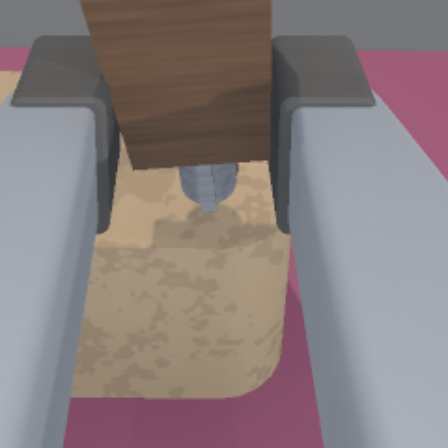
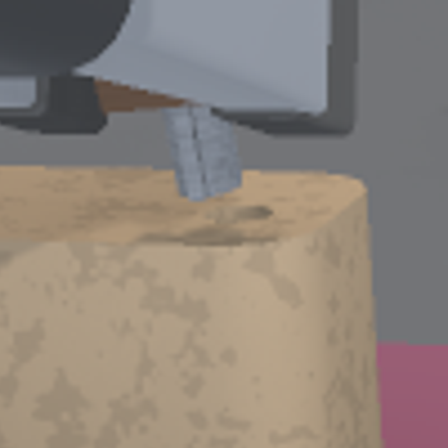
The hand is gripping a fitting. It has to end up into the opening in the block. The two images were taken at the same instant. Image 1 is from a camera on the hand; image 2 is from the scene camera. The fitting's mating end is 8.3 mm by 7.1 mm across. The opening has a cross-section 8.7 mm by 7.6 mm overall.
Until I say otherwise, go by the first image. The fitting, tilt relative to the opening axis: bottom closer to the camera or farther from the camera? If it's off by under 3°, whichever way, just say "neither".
farther
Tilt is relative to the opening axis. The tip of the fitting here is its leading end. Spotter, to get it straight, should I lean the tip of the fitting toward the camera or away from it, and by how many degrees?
Toward the camera, 4°
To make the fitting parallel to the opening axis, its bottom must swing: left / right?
left
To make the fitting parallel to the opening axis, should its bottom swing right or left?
left
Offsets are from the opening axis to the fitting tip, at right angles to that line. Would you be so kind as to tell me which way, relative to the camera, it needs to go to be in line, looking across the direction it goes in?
Away from the camera
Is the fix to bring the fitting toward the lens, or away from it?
Away from the lens, 7.5 mm.
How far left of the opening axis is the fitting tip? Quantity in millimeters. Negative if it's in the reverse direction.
0.2
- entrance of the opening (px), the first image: (211, 167)
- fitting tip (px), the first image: (209, 183)
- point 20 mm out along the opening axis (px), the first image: (212, 53)
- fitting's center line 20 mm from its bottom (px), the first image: (193, 73)
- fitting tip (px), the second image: (211, 188)
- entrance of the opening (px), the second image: (238, 213)
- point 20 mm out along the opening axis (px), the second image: (226, 35)
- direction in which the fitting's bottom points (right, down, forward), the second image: [0.21, 0.96, 0.18]
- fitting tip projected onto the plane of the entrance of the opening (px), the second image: (213, 230)
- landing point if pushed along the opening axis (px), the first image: (208, 208)
